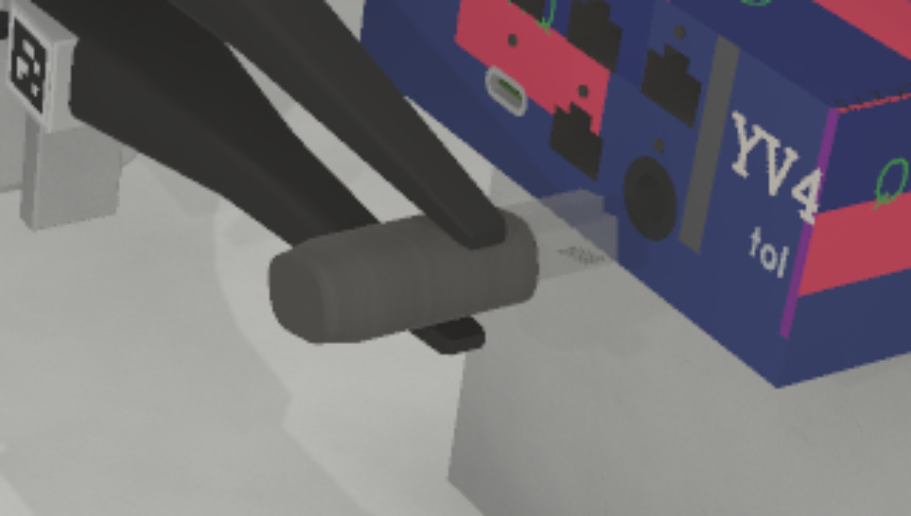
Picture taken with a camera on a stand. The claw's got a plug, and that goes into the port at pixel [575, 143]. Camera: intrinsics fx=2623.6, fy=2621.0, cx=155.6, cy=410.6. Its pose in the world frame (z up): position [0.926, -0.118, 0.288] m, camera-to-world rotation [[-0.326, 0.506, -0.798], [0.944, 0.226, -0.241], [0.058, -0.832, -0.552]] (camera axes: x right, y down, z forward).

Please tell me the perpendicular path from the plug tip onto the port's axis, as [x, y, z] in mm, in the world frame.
[-14.2, -15.2, 1.3]

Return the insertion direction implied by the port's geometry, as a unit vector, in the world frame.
[-0.73, 0.68, 0.00]

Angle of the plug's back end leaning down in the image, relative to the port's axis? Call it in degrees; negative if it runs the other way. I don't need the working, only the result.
0

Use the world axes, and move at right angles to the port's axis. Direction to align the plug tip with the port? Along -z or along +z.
+z

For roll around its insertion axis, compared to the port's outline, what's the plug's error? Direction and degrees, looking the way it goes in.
Counterclockwise 15°

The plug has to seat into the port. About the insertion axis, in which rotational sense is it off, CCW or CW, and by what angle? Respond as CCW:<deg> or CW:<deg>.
CCW:15

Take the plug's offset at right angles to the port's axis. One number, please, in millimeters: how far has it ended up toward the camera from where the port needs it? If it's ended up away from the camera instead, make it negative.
+16.4 mm

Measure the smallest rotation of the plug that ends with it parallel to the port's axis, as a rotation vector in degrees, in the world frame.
[-1, -1, 1]

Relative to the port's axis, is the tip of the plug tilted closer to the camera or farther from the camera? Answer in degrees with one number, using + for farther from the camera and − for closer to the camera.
-2

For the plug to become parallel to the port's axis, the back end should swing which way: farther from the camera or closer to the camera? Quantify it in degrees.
Closer, 2°

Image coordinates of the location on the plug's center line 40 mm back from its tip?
(349, 286)

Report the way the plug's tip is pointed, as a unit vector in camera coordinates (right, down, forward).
[0.89, -0.22, 0.40]

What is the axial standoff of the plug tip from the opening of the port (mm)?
11.5 mm

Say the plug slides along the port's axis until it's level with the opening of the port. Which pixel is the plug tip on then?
(659, 214)

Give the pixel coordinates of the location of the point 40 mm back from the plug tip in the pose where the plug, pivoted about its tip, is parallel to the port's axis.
(352, 285)

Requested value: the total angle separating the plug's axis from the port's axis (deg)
2°
